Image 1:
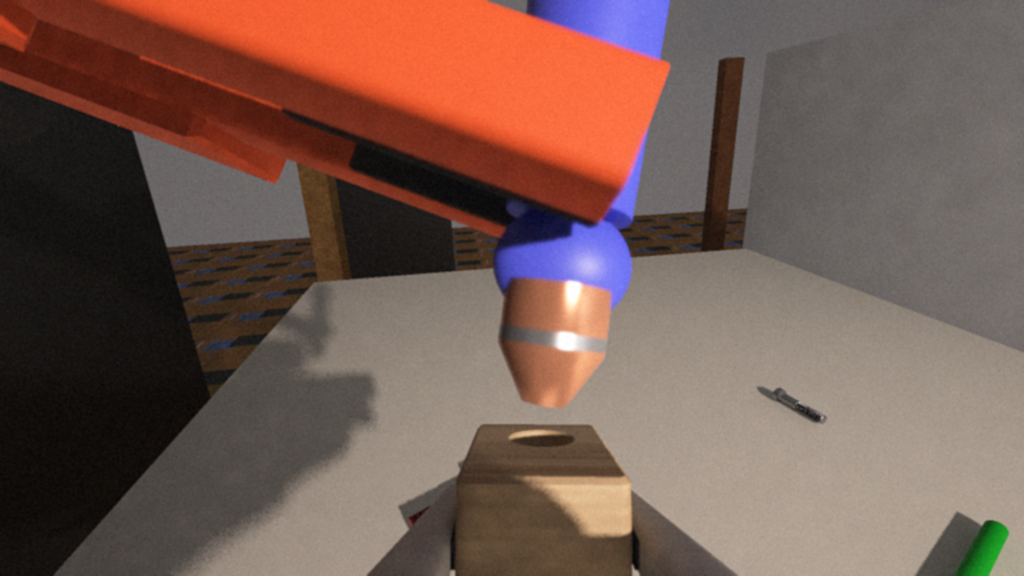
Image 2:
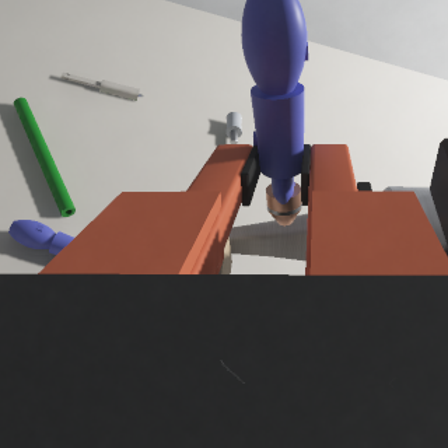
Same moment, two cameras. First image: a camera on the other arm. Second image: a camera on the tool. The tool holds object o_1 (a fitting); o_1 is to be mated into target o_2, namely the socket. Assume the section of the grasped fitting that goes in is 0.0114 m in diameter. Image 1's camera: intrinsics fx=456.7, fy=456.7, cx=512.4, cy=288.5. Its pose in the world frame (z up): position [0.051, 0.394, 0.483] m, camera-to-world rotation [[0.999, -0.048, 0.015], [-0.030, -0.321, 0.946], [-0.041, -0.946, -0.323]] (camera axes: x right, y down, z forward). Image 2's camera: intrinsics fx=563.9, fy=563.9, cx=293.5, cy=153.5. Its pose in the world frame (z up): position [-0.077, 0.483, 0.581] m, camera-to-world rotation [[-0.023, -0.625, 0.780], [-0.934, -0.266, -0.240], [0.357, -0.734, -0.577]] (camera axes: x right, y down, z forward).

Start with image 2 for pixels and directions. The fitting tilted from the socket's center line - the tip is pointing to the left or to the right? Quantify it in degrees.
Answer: Left, 1°
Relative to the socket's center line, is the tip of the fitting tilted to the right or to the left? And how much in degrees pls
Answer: Left, 1°
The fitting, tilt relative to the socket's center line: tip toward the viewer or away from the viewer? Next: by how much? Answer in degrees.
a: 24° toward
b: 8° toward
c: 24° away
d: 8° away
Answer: b
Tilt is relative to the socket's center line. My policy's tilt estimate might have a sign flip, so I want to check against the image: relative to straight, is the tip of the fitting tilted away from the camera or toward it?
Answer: The tip is tilted toward the camera.
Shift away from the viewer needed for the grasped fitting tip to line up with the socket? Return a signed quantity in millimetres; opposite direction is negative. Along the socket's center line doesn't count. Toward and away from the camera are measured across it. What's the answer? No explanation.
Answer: 12.2
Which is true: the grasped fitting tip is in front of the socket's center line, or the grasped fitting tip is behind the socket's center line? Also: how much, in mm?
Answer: In front, 12.2 mm
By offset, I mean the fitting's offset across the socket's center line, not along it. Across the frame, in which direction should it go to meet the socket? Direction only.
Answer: left
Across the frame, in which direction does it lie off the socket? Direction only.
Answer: right
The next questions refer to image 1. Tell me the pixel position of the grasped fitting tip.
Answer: (543, 402)
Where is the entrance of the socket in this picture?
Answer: (541, 437)
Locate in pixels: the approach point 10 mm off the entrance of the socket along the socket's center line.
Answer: (541, 388)
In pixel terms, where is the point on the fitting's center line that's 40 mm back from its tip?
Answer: (591, 43)
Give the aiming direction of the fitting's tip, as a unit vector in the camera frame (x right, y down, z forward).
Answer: [-0.14, 0.99, -0.08]
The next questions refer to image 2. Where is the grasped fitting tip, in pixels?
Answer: (285, 221)
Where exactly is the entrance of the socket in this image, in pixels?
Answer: (155, 252)
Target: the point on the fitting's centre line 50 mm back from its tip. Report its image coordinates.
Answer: (276, 78)
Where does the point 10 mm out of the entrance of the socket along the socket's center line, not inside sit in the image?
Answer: (149, 231)
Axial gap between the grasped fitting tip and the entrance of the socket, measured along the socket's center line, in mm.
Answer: 15.2 mm
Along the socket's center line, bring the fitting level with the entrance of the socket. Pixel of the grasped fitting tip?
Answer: (287, 253)
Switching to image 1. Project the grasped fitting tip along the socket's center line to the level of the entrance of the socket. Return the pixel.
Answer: (543, 551)
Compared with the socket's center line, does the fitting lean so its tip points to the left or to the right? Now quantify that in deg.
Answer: Left, 8°
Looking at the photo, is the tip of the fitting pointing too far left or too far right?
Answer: It's pointing too far left.
